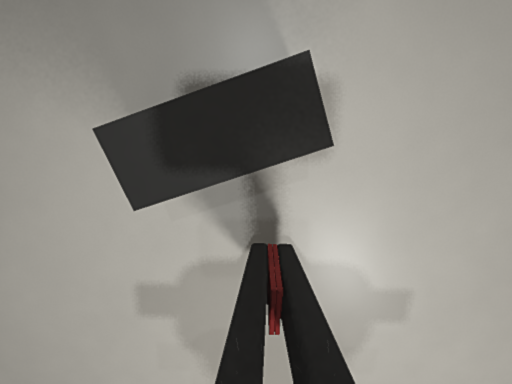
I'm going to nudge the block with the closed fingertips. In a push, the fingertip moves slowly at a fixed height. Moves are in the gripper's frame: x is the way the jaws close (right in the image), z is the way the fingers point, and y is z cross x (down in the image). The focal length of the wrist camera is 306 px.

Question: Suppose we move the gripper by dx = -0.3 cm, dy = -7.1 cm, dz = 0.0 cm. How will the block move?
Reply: It slides, and turns counterclockwise by about 35° (seen from above).

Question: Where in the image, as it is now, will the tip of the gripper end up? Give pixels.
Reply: [270, 122]

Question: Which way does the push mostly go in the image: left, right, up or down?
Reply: up

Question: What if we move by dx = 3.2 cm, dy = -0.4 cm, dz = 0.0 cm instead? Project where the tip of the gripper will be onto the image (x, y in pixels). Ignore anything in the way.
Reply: [333, 257]

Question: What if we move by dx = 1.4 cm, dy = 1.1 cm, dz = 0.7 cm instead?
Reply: [294, 273]
